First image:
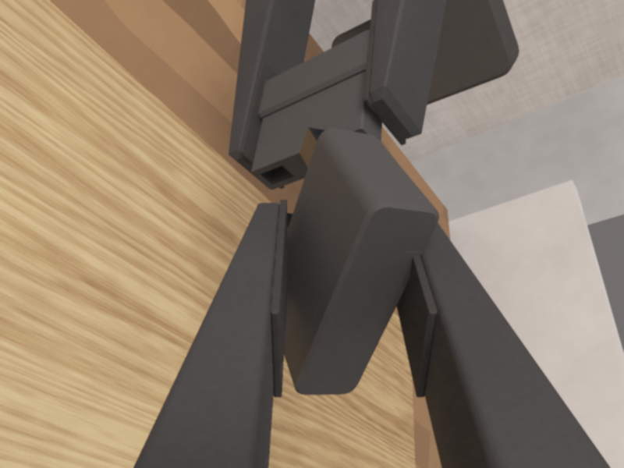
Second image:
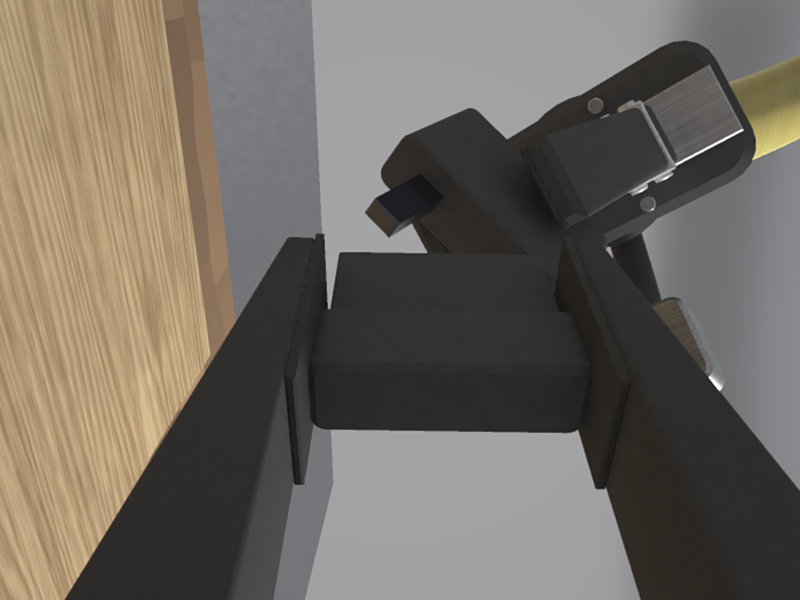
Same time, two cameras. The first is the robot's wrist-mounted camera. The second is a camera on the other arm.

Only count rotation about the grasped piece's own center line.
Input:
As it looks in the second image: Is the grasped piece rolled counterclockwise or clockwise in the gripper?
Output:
counterclockwise
